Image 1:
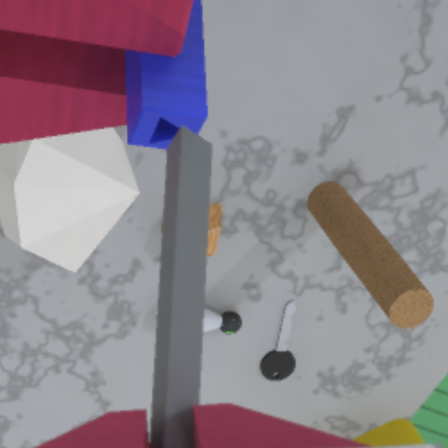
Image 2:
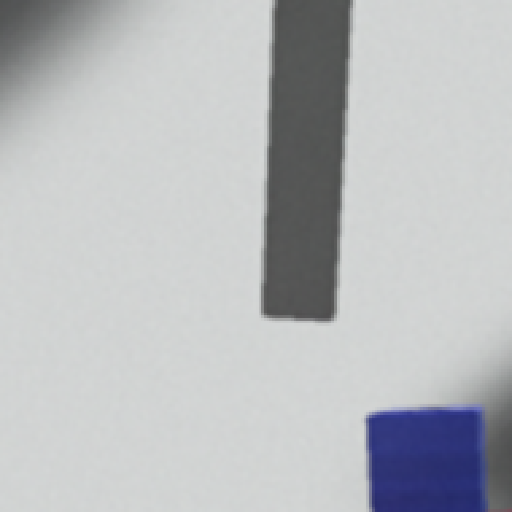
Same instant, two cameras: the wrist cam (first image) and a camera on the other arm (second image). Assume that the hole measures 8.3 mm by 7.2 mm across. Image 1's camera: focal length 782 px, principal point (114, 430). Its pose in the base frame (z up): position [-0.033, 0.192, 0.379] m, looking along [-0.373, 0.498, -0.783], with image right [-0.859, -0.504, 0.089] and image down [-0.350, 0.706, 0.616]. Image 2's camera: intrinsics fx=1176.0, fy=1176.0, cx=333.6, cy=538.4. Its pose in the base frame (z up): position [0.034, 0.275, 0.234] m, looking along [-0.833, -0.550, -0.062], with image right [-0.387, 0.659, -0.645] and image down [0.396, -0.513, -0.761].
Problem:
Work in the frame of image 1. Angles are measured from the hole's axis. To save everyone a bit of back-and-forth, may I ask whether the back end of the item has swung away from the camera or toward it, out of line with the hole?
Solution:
Away
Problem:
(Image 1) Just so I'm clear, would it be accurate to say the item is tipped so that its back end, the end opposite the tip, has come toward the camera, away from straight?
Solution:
No
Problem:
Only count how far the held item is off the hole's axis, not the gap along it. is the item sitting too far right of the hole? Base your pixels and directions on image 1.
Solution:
yes
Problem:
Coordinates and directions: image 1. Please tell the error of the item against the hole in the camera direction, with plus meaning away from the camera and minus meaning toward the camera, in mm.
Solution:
-12.0 mm
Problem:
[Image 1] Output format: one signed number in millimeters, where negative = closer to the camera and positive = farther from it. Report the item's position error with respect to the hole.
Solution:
-12.0
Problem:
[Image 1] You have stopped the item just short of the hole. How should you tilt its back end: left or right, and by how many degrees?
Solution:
Right, 5°
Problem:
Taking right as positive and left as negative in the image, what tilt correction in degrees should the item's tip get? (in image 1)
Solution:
-5°
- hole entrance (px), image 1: (166, 132)
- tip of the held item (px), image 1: (187, 137)
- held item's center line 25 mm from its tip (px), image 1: (179, 279)
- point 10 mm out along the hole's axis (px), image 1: (168, 179)
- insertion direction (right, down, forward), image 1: [-0.02, -0.97, 0.25]
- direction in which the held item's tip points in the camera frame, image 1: [0.07, -0.99, 0.15]
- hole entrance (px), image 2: (427, 408)
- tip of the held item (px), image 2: (302, 319)
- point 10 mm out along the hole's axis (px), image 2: (423, 311)
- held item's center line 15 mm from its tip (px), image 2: (309, 170)
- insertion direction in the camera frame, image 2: [0.05, 0.99, 0.14]
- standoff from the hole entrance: 9.8 mm
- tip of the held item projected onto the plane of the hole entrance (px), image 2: (308, 414)
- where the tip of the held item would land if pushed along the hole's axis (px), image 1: (185, 87)
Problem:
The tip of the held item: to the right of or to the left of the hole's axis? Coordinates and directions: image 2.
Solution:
left
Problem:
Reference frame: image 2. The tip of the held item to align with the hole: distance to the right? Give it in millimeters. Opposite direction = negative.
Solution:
+12.5
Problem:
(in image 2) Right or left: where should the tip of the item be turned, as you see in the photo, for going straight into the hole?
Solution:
right
